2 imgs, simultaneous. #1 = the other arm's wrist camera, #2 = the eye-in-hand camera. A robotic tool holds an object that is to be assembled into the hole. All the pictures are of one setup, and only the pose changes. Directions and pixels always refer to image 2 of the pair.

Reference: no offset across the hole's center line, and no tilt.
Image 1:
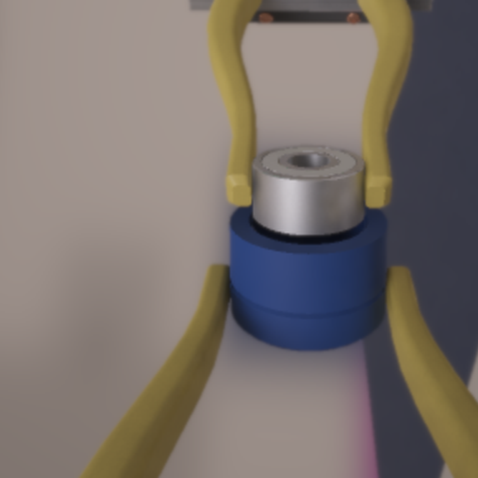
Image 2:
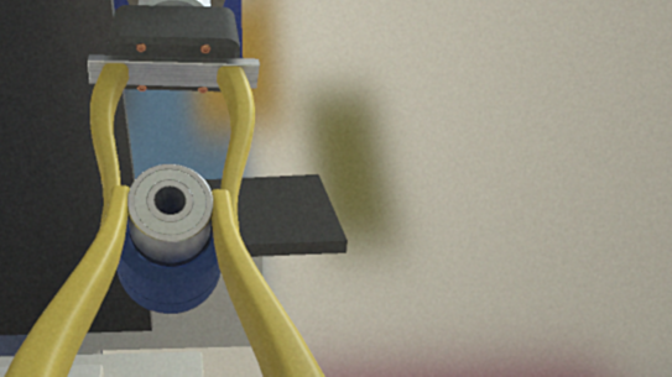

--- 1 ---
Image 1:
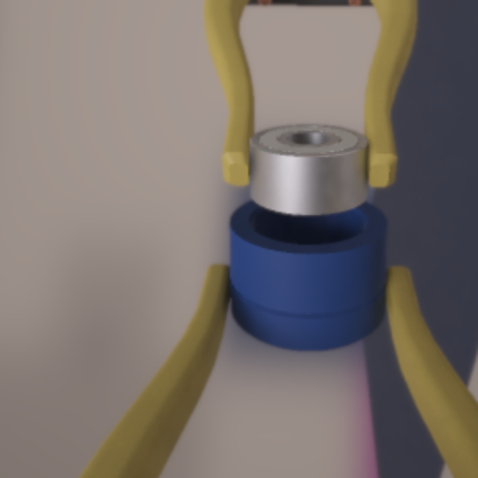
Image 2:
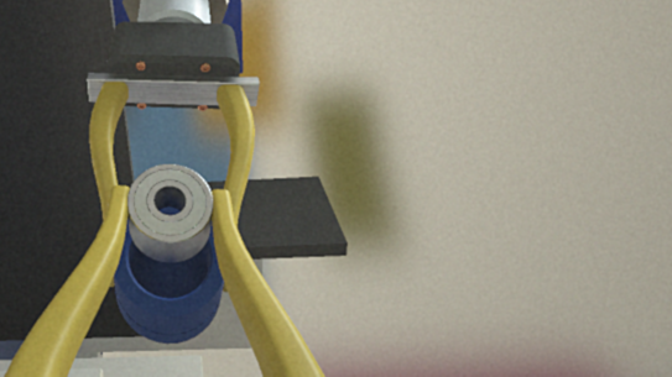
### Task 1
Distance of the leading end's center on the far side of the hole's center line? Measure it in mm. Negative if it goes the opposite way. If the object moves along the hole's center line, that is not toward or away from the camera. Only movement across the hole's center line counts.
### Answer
6.4
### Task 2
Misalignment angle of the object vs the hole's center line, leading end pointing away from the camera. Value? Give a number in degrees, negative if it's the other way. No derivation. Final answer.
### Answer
0
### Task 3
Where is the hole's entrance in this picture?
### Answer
(169, 253)
